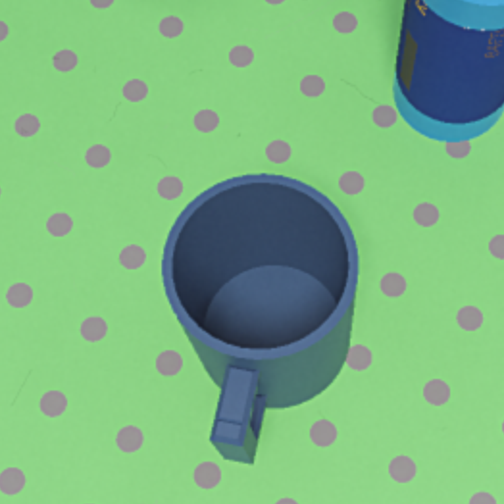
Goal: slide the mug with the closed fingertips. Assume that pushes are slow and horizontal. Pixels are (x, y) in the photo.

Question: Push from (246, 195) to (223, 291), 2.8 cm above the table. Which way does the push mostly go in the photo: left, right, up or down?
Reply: down

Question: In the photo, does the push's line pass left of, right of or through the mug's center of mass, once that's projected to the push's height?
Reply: Left of it

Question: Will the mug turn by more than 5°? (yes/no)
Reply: yes
